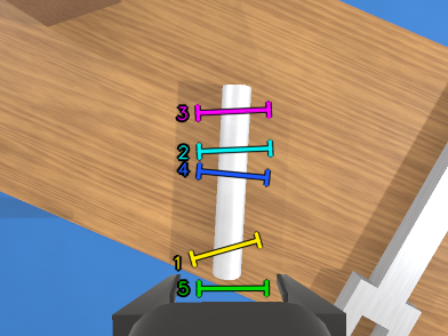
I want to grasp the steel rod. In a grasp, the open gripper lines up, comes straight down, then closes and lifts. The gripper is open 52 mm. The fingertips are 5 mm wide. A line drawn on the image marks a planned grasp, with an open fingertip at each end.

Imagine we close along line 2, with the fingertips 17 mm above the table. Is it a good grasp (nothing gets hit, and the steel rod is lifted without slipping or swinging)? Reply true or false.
false
